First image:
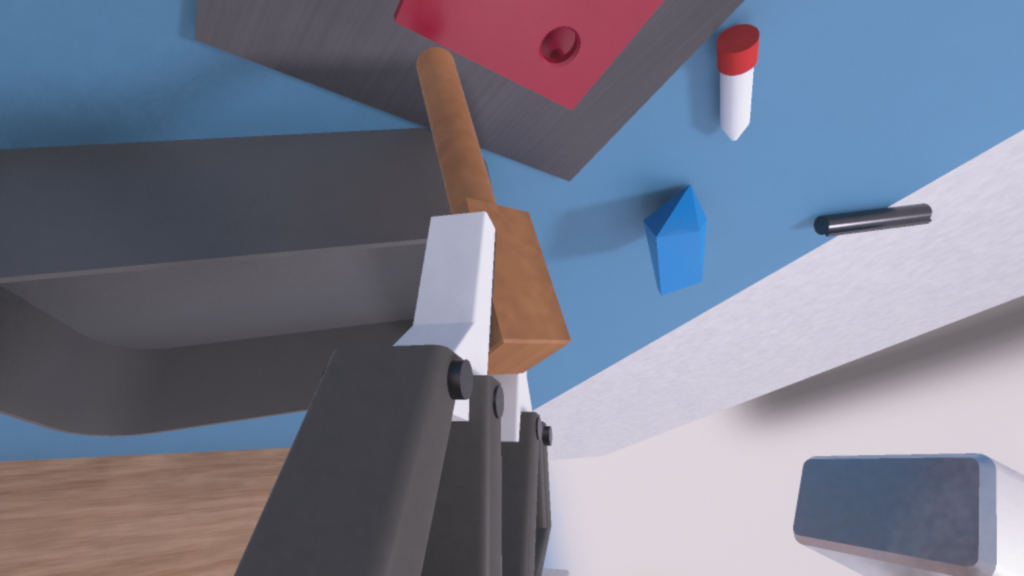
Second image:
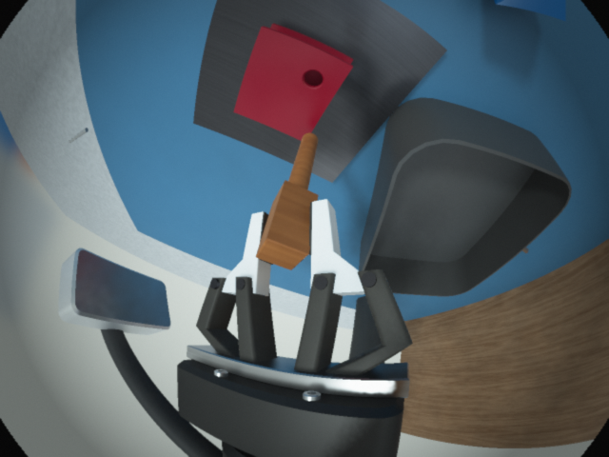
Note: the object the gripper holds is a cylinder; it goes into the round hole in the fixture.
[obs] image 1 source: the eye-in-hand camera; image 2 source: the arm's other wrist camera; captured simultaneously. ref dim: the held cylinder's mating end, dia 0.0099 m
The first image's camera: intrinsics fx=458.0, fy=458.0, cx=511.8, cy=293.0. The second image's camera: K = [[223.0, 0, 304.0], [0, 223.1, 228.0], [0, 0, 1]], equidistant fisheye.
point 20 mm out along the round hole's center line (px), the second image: (306, 91)
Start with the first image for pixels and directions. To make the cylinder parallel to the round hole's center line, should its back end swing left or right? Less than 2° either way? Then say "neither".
left
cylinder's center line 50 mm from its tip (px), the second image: (296, 193)
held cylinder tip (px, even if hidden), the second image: (310, 139)
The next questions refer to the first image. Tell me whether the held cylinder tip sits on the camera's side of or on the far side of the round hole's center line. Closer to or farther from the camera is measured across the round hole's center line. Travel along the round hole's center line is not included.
camera's side
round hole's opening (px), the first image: (559, 47)
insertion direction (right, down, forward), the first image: [-0.18, -0.86, 0.48]
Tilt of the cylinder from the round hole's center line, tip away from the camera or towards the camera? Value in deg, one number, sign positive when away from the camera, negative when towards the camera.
-4
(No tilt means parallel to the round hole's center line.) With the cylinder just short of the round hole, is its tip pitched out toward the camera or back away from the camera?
Out toward the camera
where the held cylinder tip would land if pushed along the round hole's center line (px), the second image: (312, 132)
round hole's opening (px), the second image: (313, 79)
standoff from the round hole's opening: 8.9 mm
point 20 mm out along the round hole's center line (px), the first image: (577, 92)
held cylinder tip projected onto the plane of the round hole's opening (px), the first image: (431, 42)
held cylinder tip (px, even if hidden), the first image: (434, 62)
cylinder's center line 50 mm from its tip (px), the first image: (475, 214)
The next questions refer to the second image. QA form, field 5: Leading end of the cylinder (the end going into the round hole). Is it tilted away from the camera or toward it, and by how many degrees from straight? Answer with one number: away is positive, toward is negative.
5°
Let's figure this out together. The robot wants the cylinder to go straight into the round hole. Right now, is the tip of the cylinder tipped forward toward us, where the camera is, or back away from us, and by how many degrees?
Back away from us, 5 degrees.
